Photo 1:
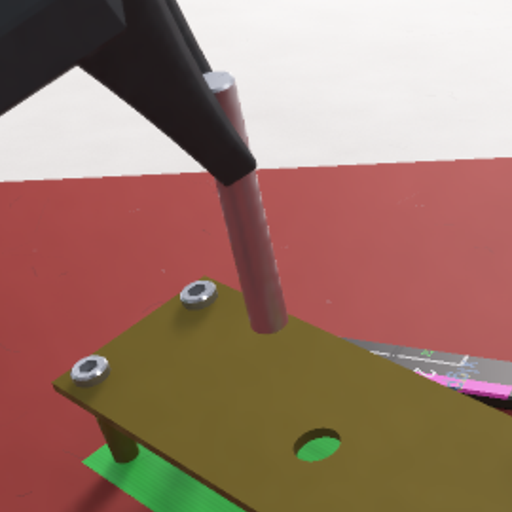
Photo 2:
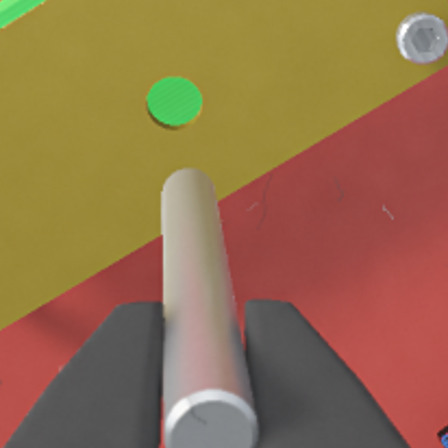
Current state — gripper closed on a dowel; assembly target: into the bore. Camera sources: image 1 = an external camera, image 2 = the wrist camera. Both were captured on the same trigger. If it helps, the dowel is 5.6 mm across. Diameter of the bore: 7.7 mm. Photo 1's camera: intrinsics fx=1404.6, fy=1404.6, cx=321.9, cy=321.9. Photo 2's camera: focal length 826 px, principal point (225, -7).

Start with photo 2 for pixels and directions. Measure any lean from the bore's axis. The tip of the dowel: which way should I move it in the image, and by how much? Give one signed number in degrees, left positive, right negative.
-2°

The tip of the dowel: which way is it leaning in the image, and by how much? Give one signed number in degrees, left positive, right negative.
2°

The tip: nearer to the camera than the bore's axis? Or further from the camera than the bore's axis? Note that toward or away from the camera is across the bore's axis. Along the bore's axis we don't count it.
further

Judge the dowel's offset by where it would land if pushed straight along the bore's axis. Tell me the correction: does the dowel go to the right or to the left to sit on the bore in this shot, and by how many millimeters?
To the left, 2.3 millimeters

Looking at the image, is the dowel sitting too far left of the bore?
No

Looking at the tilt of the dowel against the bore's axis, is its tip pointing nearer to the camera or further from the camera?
further
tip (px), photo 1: (269, 323)
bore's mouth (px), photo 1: (316, 444)
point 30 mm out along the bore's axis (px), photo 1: (266, 290)
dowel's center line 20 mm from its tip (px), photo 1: (242, 209)
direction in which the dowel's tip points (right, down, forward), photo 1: [0.16, 0.78, 0.60]
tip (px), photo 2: (188, 192)
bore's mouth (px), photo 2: (174, 103)
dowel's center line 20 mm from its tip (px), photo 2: (196, 280)
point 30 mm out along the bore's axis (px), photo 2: (165, 201)
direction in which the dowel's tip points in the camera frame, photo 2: [-0.08, -0.12, 0.99]
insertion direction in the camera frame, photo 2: [-0.03, -0.20, 0.98]
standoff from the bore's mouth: 25.8 mm
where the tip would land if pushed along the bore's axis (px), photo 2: (191, 110)
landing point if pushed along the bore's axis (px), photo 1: (313, 455)

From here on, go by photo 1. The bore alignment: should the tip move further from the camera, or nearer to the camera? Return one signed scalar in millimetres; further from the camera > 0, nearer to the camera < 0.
2.3

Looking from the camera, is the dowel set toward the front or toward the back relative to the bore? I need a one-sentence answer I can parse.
It is set toward the front.
